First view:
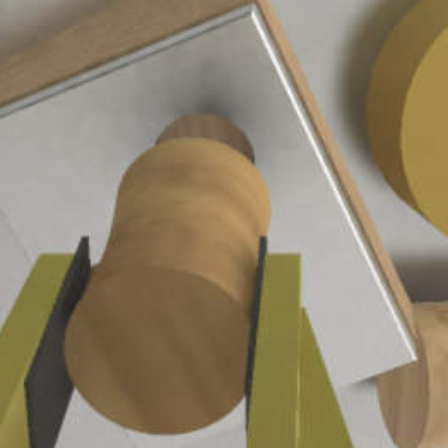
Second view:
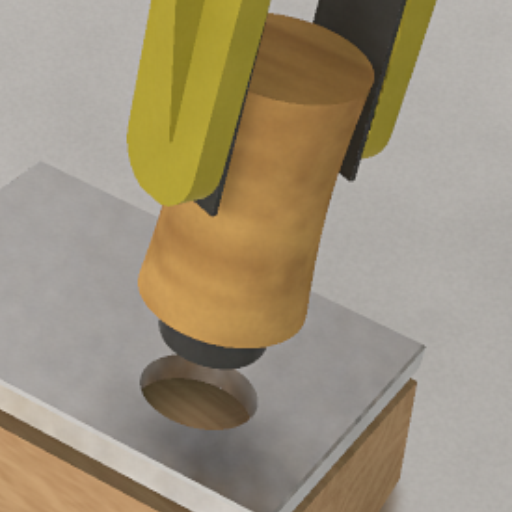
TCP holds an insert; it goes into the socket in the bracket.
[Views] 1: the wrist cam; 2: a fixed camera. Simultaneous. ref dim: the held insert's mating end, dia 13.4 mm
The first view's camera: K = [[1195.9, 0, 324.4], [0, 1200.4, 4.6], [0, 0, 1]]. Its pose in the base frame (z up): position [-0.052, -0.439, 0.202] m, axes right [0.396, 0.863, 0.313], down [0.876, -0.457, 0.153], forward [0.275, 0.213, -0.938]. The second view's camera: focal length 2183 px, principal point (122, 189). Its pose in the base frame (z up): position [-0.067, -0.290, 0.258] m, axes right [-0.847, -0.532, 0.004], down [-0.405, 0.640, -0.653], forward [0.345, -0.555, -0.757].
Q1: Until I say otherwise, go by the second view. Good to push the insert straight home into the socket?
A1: Yes. It's lined up and straight, so guide it straight in.
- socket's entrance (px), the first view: (203, 161)
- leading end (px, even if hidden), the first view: (198, 188)
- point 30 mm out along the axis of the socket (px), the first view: (179, 268)
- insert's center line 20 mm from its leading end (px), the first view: (181, 262)
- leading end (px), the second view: (211, 336)
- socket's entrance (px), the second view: (199, 391)
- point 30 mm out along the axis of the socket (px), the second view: (251, 187)
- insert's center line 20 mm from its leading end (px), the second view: (247, 198)
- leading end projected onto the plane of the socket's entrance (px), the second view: (197, 390)
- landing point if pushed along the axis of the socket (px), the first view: (203, 162)
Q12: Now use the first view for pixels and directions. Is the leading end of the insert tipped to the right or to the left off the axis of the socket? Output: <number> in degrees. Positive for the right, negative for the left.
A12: 0
